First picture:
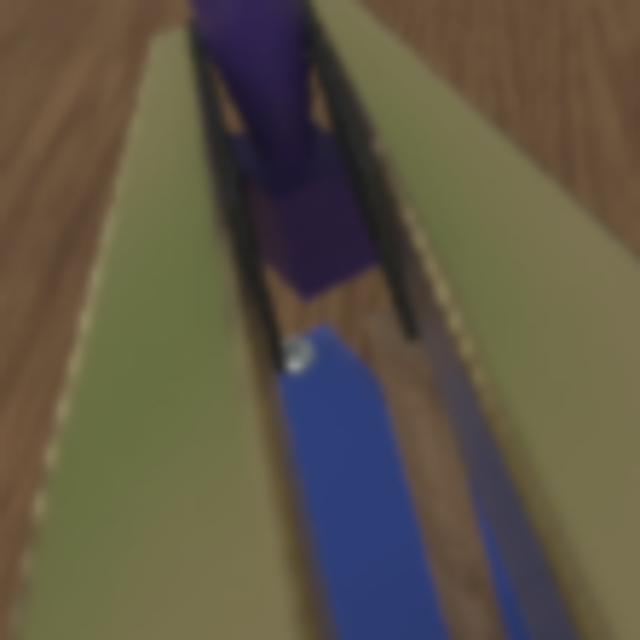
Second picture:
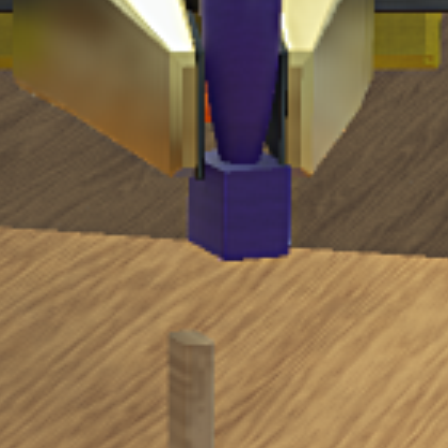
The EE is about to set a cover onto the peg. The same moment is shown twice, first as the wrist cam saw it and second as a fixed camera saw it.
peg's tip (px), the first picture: [398, 331]
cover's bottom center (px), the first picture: [313, 250]
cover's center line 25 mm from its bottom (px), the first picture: [248, 14]
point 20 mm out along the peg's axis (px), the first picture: [352, 151]
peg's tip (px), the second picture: [191, 337]
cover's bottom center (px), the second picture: [238, 248]
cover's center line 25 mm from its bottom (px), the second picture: [240, 43]
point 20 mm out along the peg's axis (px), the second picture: [192, 175]
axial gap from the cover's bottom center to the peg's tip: 11 mm
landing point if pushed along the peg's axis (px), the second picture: [237, 337]
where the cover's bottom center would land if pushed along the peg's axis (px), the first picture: [340, 347]
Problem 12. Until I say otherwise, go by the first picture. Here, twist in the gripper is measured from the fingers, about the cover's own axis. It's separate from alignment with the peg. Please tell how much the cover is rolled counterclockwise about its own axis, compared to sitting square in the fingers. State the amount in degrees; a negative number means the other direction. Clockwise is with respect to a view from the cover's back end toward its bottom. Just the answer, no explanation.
19.4
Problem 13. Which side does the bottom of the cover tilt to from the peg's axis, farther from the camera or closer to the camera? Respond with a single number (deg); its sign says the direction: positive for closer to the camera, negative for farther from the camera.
0.0
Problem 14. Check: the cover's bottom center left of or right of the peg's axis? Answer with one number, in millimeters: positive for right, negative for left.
-6
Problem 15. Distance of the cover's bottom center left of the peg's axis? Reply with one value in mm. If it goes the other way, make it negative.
6
